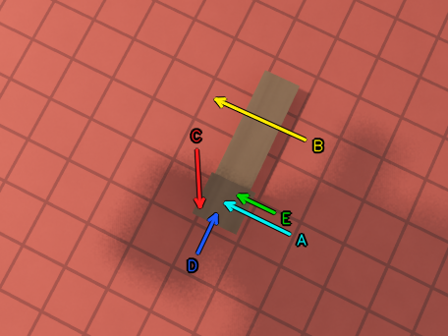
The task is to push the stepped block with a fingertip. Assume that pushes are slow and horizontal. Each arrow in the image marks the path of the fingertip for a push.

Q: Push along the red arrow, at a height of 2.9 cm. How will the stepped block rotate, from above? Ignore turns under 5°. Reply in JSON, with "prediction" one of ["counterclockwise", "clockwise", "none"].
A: {"prediction": "counterclockwise"}
